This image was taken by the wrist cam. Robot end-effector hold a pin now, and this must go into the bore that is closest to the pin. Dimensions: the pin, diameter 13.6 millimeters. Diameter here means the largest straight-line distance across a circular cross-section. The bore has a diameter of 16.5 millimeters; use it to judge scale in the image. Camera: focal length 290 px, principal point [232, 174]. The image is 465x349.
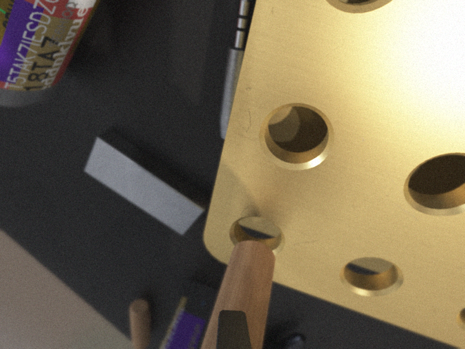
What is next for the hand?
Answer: It's lined up and straight, so guide it straight in.

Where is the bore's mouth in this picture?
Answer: [256, 238]

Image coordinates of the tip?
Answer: [254, 252]

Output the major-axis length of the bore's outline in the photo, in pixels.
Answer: 49 px

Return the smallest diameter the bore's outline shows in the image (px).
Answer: 34 px

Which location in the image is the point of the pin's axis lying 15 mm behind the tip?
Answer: [244, 293]

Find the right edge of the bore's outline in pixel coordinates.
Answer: [280, 244]

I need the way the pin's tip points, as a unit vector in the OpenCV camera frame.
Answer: [0.24, -0.54, 0.81]

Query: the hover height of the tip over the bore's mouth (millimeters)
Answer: 6.7 mm

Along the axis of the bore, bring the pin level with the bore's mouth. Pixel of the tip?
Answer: [258, 237]

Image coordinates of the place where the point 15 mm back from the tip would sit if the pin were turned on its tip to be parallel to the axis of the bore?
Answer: [244, 293]

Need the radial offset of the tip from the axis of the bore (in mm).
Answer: 0.8 mm
